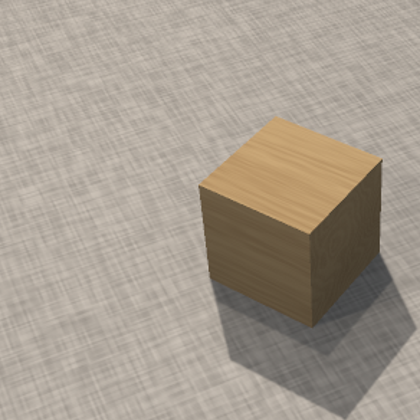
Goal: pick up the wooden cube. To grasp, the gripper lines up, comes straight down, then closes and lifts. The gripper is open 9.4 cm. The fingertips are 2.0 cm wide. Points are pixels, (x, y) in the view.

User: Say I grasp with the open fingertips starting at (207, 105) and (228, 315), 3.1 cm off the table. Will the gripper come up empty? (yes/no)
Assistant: yes
